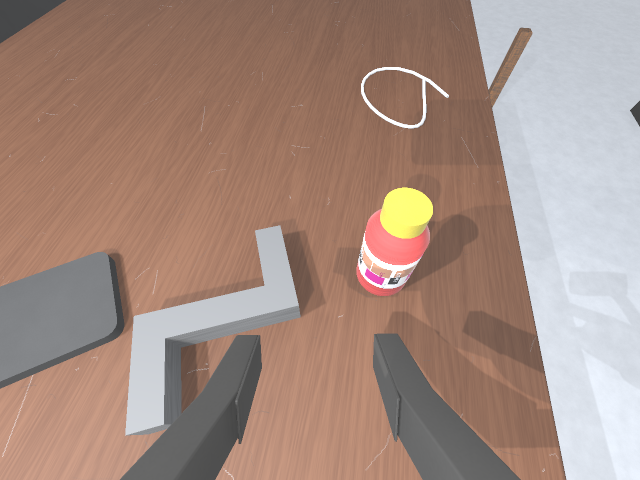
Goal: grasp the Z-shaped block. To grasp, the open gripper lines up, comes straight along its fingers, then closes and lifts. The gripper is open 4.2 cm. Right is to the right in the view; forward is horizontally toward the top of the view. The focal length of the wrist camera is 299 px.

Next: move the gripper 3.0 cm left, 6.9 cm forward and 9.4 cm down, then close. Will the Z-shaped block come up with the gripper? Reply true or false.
false

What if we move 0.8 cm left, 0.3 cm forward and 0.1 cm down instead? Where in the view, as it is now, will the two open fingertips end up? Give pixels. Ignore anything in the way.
[241, 344] and [351, 343]

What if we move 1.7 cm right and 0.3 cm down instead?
[306, 353] and [416, 351]

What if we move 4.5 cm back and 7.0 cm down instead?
[274, 478] and [360, 477]

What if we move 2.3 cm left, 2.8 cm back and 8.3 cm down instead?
[238, 435] and [313, 434]

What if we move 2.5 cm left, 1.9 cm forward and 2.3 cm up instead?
[181, 278] and [304, 277]

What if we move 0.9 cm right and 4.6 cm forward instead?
[291, 245] and [383, 245]

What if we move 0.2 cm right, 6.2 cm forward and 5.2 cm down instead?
[288, 267] and [354, 267]
